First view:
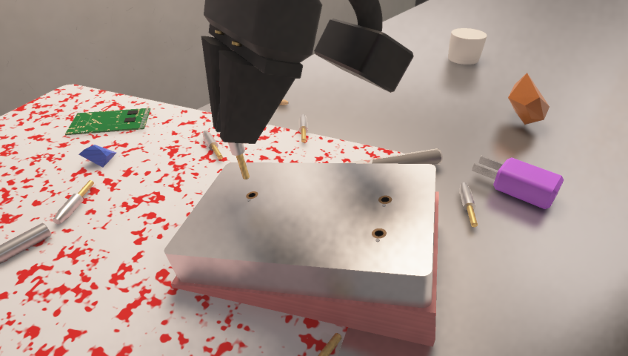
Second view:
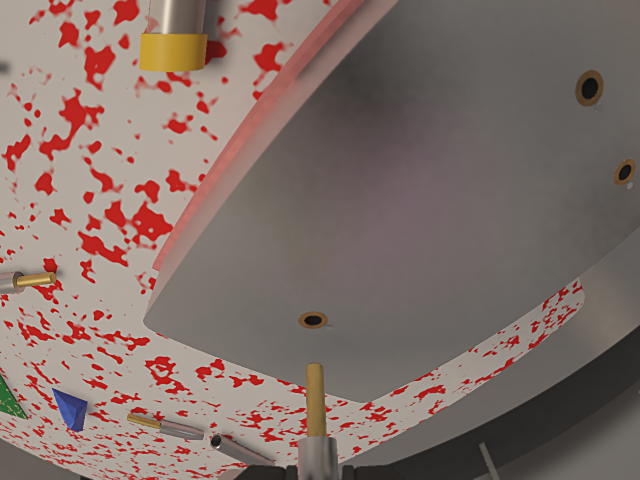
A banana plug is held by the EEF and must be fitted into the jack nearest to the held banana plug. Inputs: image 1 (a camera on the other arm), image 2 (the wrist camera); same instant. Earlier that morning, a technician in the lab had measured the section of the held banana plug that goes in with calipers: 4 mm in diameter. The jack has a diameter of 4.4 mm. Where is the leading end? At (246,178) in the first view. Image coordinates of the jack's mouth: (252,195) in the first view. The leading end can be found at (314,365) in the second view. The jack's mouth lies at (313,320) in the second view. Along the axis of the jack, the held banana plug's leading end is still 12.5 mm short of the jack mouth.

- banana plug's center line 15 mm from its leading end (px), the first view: (239,156)
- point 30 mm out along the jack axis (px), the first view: (238,152)
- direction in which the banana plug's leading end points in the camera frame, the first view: [0.16, 0.81, 0.57]
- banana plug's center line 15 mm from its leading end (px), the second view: (316,428)
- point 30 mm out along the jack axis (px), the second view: (317,438)
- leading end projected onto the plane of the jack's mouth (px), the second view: (312,320)
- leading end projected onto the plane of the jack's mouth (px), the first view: (251,195)

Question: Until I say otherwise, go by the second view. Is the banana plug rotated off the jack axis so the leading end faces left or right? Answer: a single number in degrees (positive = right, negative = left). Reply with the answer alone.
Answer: 0

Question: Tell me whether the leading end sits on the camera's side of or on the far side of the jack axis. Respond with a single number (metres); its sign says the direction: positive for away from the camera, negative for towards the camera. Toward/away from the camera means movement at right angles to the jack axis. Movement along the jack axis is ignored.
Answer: +0.0001
